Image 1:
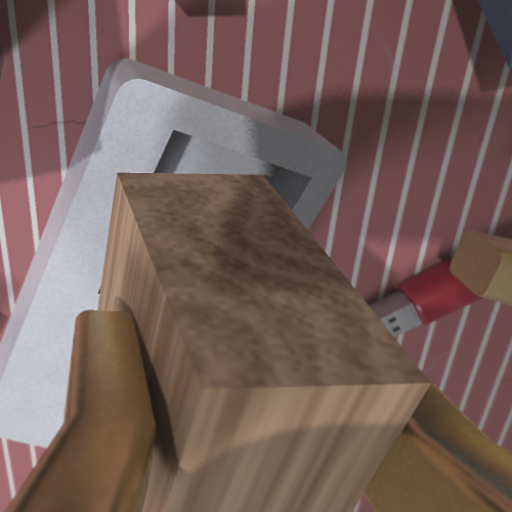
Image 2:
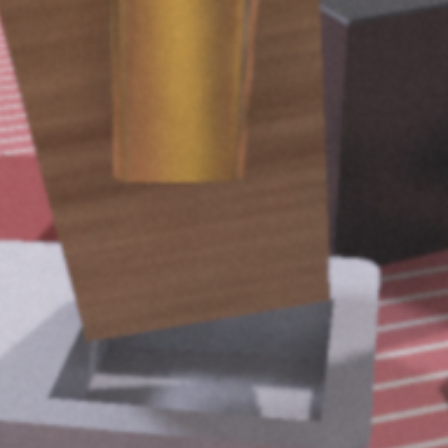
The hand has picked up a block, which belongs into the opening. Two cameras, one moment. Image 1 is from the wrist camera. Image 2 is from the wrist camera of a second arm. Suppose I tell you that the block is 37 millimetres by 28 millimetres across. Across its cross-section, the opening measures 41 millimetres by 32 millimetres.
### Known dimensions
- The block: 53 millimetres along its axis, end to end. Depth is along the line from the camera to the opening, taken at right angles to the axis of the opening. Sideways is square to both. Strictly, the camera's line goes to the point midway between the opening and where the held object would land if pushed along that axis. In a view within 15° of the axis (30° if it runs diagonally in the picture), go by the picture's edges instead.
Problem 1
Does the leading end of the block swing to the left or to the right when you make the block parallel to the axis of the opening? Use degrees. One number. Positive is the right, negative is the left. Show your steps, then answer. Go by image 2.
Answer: Leading end at (197, 267)
10 mm back along its center line: (189, 215)
If it were straight, that would be at (194, 212)
The difference has a component of 5.7 px to the left
At about 6.52 px/mm, that's 5.7 / 6.52 = 0.9 mm
Its tail end leans asin(0.9 / 10) = 5° that way, so its leading end points to the right
Answer: -5
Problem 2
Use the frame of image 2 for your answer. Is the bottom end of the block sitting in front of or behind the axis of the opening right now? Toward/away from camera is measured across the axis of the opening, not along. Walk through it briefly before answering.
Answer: Image 2: leading end at (197, 267), opening at (198, 346)
Image 1: leading end at (172, 254), opening at (199, 238)
Let g be the gap along the axis, d the offset away from image 2's camera, and s the offset to the right in image 2
s ≈ 0.3 mm
In image 2 it looks 12.6 mm out along the axis: 0.81 g + 0.59 d = 12.6
In image 1 it looks 0.6 mm out along the axis: 0.53 g - 0.53 d - 0.67 s = 0.6
Solving: g = 9.6 mm, d = 8.1 mm
Answer: behind
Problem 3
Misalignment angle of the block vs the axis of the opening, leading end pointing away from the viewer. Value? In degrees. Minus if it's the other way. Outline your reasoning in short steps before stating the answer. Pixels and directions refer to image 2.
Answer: Leading end at (197, 267)
10 mm back along its center line: (189, 215)
If it were straight, that would be at (194, 212)
The difference has a component of 2.3 px toward the viewer
At about 3.09 px/mm, that's 2.3 / 3.09 = 0.7 mm
Its tail end leans asin(0.7 / 10) = 4° that way, so its leading end points away from the viewer
Answer: 4
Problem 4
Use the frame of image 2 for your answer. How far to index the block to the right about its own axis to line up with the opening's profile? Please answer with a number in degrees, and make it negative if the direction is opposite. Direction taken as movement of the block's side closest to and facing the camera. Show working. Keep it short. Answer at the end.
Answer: Across its leading end, its midline runs from (84, 287) to (311, 248)
Matched to the opening, that would run from (87, 268) to (313, 267)
So it's rolled about 16° to the right
Answer: -16
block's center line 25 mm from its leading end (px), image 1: (210, 339)
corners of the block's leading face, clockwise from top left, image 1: (117, 172), (262, 174), (218, 322), (95, 324)
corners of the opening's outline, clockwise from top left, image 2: (100, 285), (334, 299), (320, 421), (47, 398)
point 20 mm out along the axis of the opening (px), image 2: (193, 236)
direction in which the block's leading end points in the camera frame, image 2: [0.15, 0.73, 0.67]
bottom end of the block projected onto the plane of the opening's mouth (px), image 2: (199, 317)
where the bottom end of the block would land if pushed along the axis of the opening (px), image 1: (163, 232)
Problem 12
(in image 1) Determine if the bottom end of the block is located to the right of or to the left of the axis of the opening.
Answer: left
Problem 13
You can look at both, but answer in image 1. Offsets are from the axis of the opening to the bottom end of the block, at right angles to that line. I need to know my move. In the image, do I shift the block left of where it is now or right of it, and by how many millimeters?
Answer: Right of it, 6.4 mm
